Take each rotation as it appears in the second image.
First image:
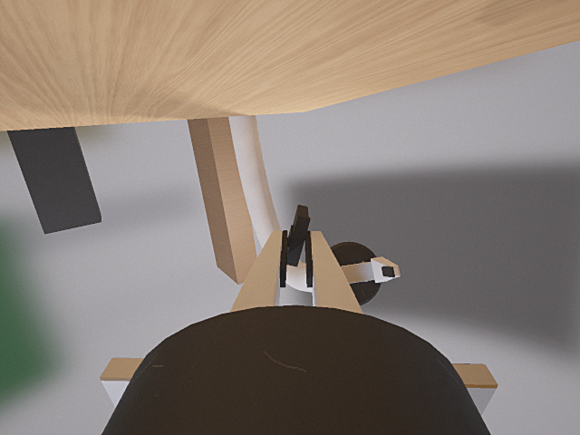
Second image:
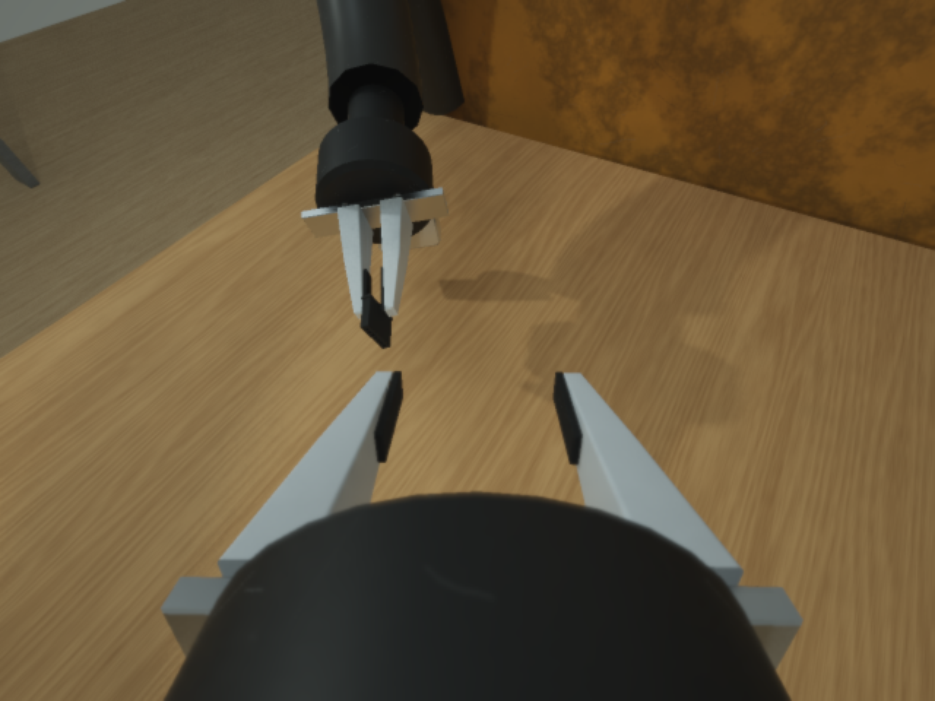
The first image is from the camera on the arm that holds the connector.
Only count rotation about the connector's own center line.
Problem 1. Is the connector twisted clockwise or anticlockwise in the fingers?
anticlockwise

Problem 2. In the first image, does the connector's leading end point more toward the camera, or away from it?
away
